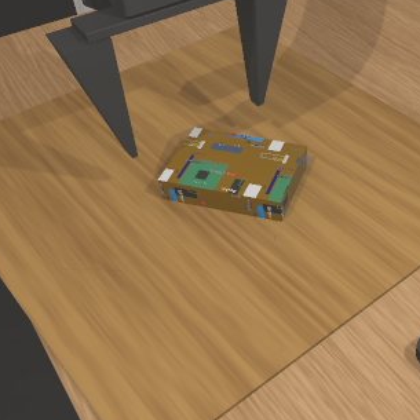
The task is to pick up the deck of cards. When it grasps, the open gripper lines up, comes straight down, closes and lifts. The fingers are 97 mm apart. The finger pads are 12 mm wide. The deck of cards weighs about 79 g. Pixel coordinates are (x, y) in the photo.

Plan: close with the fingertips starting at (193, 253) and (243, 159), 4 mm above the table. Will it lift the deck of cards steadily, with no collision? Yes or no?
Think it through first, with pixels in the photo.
Way in: a finger hits the deck of cards at (235, 144).
Answer: No
